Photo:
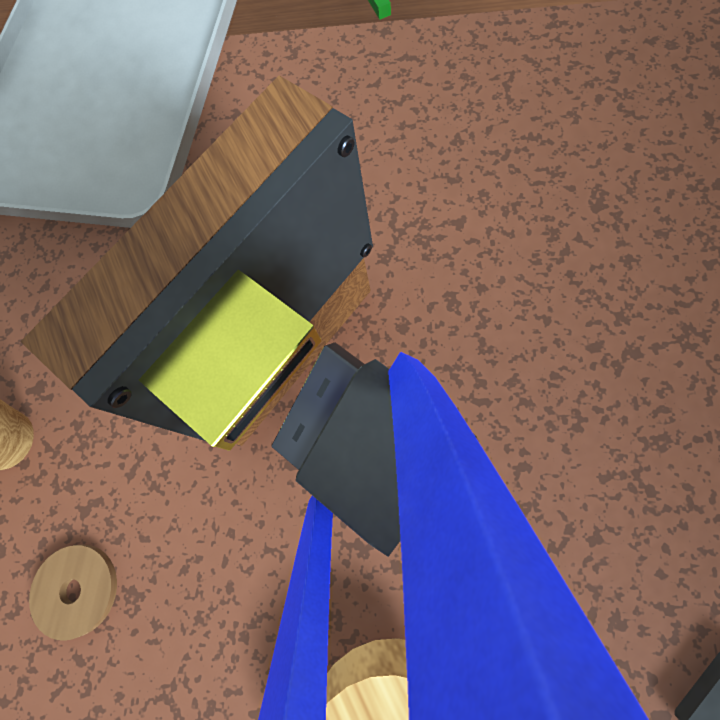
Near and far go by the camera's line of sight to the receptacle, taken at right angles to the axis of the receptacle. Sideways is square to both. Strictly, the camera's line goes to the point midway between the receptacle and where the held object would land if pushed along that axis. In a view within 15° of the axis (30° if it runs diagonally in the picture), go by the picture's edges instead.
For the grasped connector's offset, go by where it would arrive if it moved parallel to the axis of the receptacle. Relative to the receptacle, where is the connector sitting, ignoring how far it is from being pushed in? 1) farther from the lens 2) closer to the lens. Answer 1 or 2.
2
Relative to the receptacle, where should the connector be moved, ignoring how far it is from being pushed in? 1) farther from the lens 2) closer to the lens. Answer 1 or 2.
1
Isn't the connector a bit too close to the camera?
Yes
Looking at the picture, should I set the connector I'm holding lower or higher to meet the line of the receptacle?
lower
